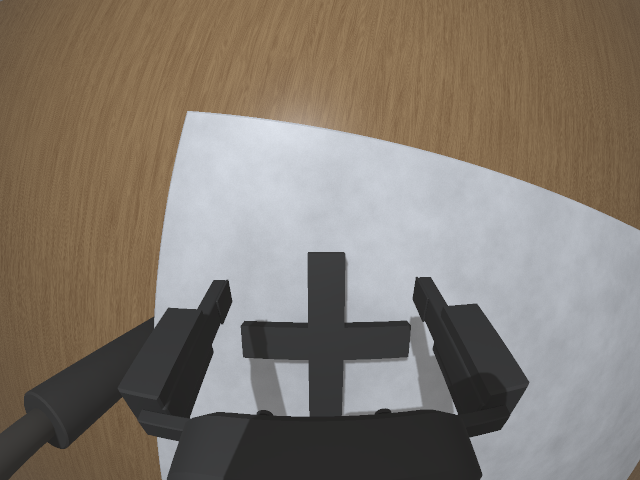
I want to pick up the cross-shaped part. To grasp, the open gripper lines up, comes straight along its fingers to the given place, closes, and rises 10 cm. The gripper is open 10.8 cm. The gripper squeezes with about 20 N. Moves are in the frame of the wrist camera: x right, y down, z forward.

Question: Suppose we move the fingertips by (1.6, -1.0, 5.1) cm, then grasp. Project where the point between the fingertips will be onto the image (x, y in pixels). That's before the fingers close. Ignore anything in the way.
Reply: (343, 266)

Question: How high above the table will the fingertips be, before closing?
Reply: 1.0 cm

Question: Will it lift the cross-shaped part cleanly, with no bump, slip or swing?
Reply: Yes.

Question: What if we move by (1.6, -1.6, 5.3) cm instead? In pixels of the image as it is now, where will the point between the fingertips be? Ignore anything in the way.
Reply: (342, 257)

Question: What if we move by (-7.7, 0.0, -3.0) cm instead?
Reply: (174, 296)

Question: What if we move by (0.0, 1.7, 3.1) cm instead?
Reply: (321, 307)

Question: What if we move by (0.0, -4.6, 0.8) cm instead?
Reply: (322, 210)

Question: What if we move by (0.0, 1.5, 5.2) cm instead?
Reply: (321, 299)

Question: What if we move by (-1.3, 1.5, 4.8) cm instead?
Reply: (304, 299)
